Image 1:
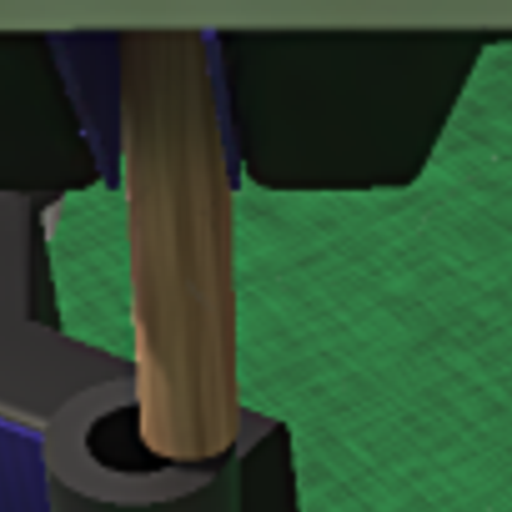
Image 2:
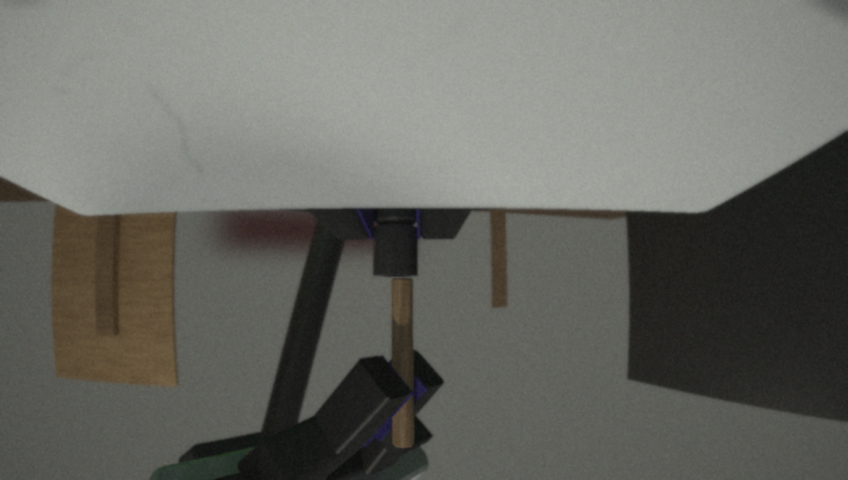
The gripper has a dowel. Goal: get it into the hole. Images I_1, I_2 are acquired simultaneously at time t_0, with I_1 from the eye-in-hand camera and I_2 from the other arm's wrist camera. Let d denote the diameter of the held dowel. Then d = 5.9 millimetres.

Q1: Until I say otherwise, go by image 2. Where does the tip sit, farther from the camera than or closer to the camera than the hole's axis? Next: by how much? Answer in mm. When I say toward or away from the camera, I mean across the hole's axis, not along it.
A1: farther, 2.6 mm
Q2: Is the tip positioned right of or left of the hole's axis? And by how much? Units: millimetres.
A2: right, 1.8 mm
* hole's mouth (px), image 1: (139, 438)
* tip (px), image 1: (190, 432)
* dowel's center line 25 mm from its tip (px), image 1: (175, 82)
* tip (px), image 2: (402, 278)
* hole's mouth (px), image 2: (395, 275)
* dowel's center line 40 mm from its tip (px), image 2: (402, 421)
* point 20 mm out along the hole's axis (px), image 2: (395, 350)
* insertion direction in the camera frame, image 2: [0.00, -0.99, 0.13]
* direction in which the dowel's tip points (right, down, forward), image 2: [0.00, -0.99, 0.13]
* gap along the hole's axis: 0.5 mm
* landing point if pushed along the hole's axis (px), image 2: (402, 276)
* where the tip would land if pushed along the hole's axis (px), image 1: (190, 439)
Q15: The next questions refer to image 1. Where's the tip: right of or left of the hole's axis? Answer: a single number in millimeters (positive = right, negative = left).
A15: 3.1
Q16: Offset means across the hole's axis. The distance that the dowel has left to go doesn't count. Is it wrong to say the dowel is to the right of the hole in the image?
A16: No
